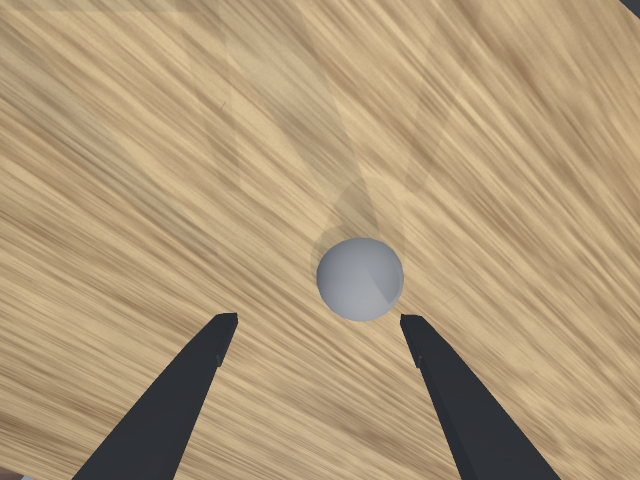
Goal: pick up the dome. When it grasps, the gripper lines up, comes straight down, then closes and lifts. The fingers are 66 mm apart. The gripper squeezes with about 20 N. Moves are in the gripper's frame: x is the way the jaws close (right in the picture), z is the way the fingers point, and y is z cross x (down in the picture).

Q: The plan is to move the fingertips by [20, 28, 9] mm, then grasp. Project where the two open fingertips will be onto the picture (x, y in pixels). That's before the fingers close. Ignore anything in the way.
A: [290, 353] and [429, 354]

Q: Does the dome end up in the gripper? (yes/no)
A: no
